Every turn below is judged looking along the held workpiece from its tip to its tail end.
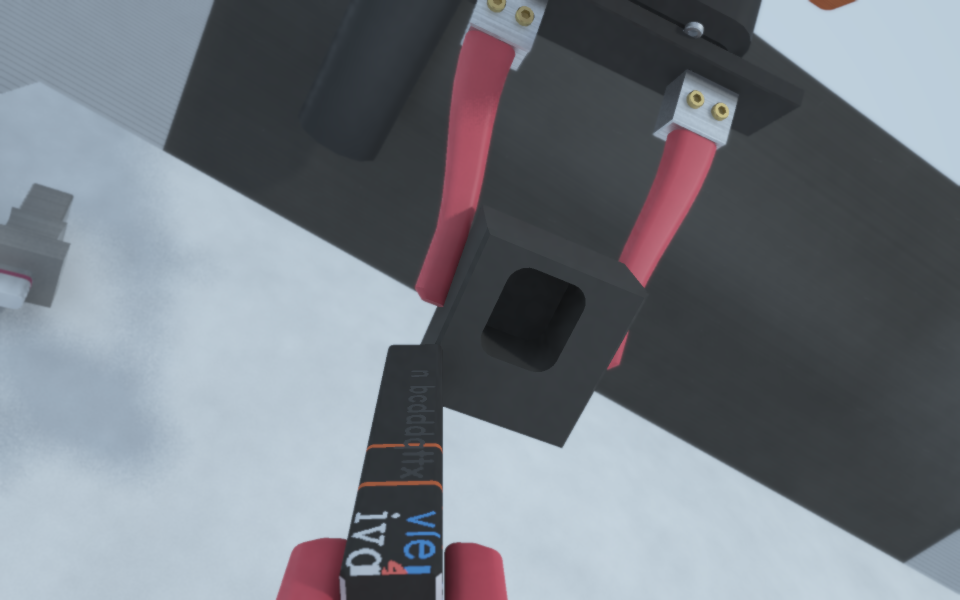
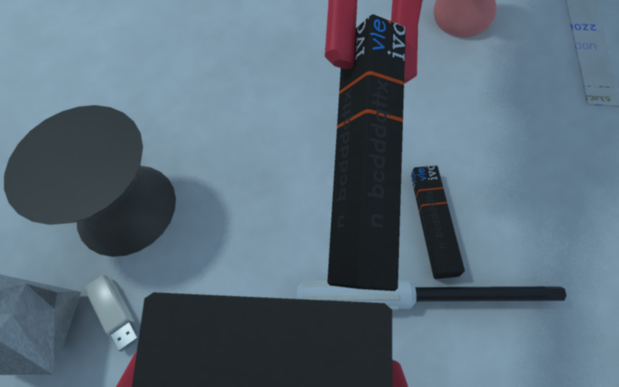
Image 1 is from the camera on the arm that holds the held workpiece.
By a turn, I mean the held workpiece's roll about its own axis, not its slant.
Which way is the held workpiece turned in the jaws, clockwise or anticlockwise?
clockwise
